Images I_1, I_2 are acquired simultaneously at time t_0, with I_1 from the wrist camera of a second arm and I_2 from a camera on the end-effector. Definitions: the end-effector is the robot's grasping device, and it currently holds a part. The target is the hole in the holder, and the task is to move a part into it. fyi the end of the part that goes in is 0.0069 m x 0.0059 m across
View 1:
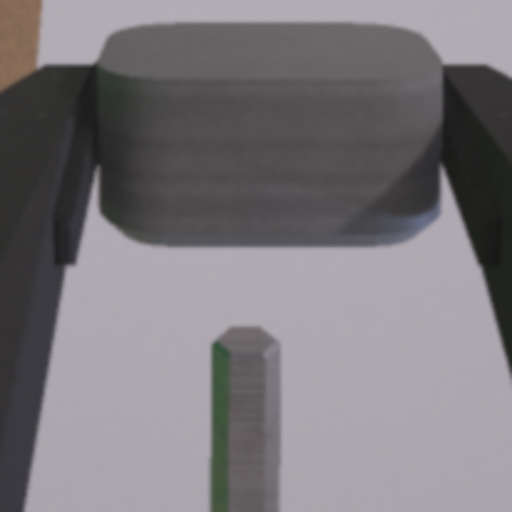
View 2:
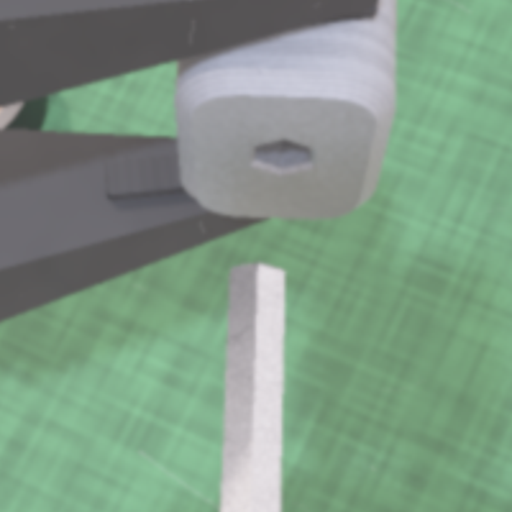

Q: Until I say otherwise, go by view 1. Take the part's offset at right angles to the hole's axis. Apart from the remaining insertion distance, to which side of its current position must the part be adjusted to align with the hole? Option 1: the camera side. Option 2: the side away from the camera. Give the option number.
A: 2

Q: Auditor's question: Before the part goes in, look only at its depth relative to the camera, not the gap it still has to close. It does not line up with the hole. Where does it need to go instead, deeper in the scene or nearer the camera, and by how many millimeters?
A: Deeper in the scene, 2.4 mm

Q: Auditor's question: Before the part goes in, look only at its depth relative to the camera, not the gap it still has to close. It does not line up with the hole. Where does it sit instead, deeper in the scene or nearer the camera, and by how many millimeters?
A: Nearer the camera, 2.4 mm

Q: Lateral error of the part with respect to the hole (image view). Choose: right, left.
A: Left

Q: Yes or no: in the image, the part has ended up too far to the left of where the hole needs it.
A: Yes

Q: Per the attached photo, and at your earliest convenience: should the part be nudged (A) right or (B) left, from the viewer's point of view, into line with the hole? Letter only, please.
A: A
